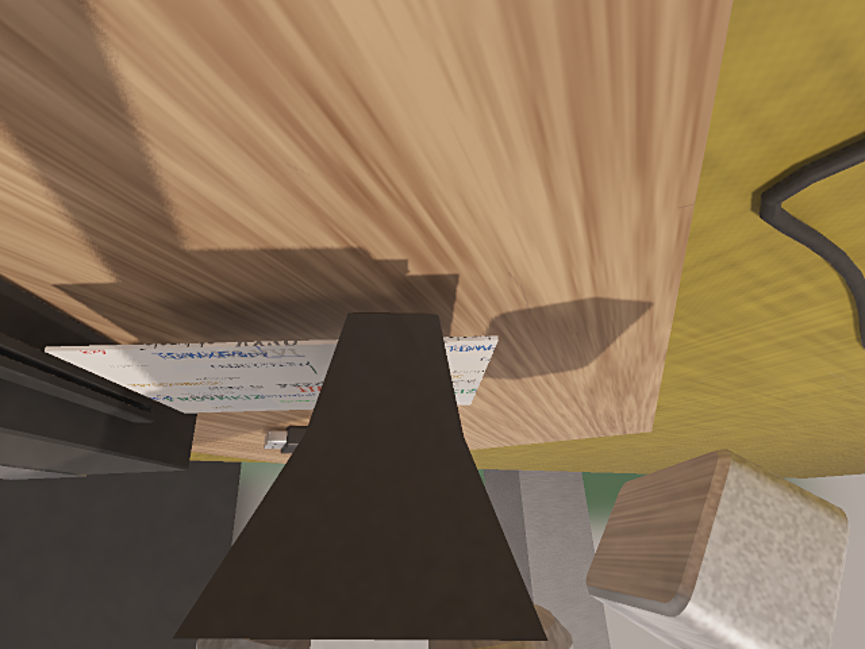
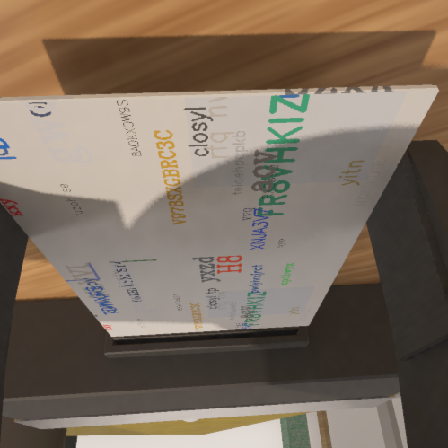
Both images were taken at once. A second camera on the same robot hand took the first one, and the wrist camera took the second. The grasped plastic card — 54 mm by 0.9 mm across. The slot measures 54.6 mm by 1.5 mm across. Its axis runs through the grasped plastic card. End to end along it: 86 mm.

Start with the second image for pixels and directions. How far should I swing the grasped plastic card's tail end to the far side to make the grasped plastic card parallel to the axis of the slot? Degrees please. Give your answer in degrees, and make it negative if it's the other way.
0

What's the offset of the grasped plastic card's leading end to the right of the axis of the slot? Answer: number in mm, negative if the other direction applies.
1

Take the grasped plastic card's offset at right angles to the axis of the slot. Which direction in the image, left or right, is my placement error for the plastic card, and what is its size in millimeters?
Right, 1 mm

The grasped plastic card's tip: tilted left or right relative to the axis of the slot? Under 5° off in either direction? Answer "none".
none
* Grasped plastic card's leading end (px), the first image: (130, 387)
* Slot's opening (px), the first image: (88, 384)
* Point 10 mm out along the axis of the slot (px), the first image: (130, 383)
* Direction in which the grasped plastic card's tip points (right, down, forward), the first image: [-1.00, 0.02, -0.03]
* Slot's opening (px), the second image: (207, 336)
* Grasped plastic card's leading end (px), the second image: (211, 329)
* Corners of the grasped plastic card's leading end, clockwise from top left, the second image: (117, 333), (303, 322), (303, 326), (117, 336)
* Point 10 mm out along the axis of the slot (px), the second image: (206, 326)
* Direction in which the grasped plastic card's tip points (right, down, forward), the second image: [-0.02, 0.55, 0.84]
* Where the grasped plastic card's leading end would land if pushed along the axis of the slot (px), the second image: (212, 338)
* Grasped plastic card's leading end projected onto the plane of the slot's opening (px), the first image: (91, 388)
